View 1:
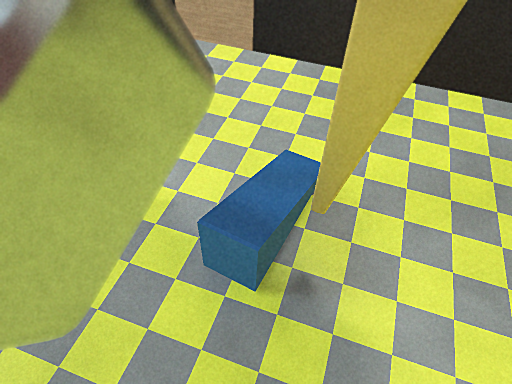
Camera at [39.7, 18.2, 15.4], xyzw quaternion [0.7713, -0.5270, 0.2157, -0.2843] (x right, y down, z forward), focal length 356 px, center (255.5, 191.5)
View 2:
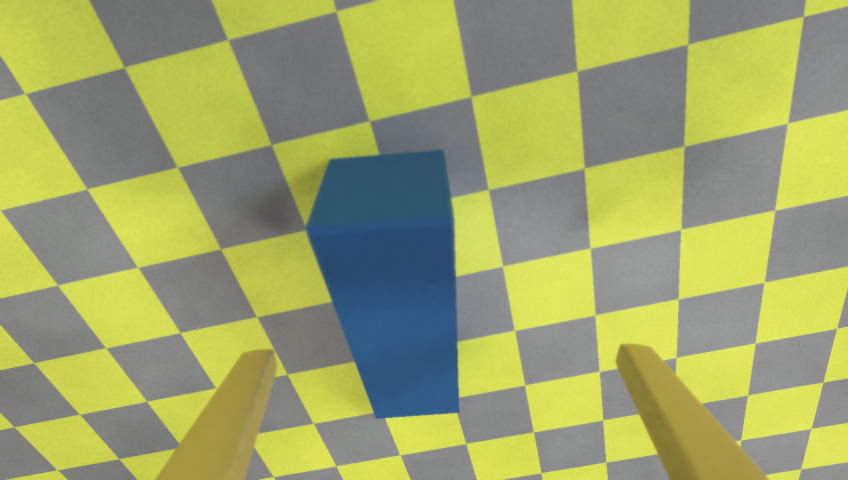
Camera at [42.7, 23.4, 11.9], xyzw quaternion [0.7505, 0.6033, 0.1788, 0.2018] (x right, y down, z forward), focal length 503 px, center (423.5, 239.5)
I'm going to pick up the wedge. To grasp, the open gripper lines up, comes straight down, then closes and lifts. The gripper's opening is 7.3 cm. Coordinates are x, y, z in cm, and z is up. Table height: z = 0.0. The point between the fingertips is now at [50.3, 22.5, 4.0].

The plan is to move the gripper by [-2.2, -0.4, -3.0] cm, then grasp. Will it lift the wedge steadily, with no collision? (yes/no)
yes
